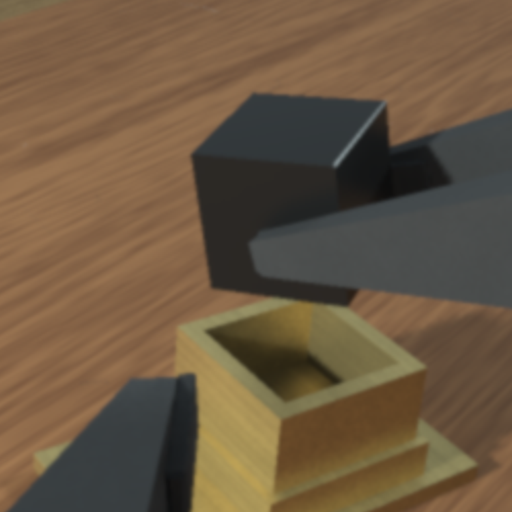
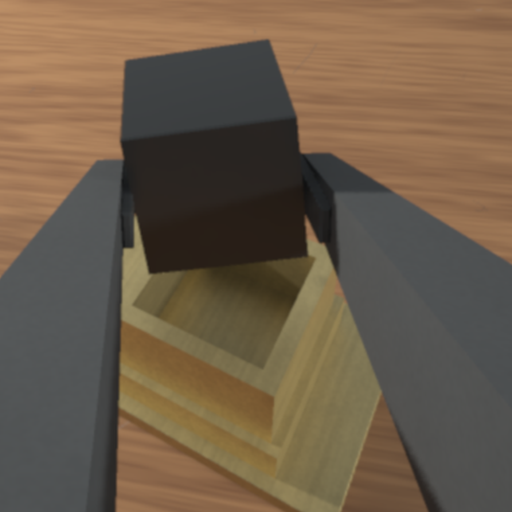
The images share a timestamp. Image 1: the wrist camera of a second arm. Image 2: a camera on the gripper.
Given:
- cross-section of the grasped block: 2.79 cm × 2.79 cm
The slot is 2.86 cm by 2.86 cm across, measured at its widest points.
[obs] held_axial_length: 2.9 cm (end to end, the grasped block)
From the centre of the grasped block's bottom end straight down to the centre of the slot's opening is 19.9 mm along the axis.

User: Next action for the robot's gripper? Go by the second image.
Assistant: Tilt the grasped block's top 6° right and 9° closer to the camera, pivoting on its lower end. Twist it 31° clockwise, as seen from its top. Shift the grasped block 0.0009 m right. Then push it straight in.
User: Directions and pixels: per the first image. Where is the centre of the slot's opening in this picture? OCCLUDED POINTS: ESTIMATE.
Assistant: (300, 346)
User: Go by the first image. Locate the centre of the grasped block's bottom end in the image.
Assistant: (305, 261)
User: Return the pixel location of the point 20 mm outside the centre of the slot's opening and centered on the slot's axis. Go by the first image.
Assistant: (309, 260)
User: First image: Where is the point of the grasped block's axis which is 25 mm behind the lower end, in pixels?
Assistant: (292, 146)
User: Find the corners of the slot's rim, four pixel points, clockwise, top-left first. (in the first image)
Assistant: (202, 330), (313, 297), (400, 362), (285, 403)
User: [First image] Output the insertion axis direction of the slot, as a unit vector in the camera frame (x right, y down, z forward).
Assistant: [-0.06, 0.89, 0.45]
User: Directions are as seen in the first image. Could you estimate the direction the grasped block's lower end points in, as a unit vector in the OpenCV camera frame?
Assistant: [0.13, 0.88, 0.46]
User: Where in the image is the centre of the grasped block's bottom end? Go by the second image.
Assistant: (220, 215)
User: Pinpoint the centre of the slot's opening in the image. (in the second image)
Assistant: (225, 281)
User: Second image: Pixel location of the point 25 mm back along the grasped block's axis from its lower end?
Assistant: (203, 104)
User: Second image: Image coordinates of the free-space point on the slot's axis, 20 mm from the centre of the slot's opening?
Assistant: (225, 217)
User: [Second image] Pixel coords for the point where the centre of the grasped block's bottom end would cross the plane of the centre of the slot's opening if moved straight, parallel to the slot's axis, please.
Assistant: (221, 279)
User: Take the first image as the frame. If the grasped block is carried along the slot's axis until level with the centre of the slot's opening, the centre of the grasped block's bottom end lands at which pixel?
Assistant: (296, 347)
